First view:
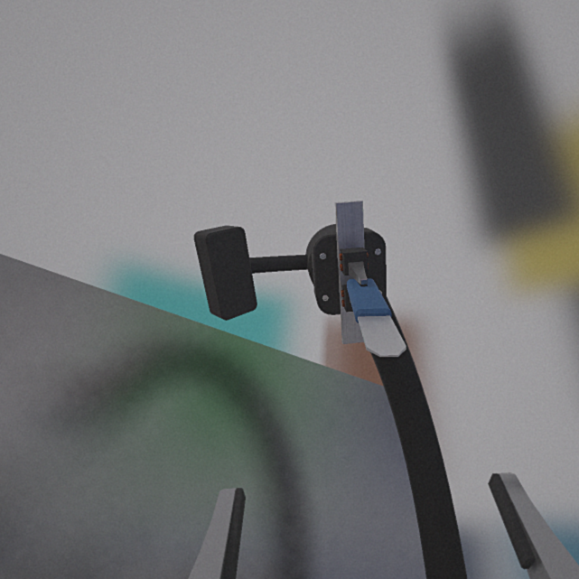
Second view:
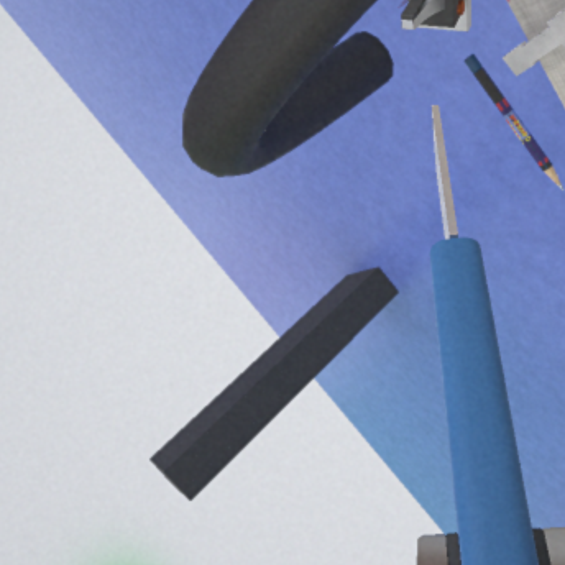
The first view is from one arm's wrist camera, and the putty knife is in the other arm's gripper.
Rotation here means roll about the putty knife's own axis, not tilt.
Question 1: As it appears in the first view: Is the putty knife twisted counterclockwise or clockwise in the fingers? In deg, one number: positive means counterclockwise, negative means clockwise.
-2.6
